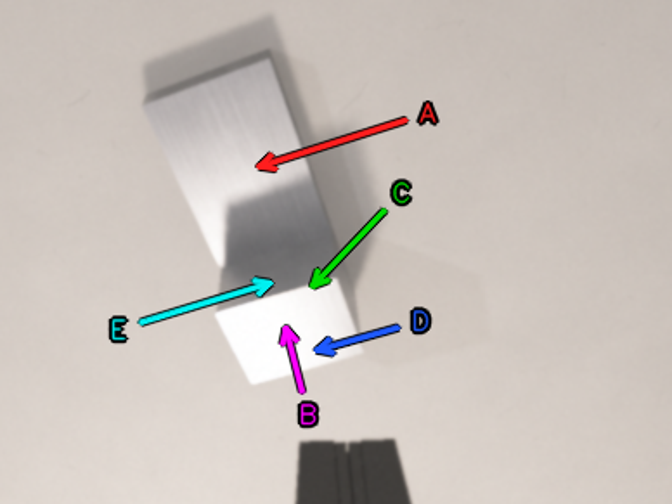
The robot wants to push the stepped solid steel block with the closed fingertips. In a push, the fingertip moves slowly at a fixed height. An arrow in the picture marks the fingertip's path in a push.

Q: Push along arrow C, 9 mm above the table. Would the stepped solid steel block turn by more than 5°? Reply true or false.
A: true
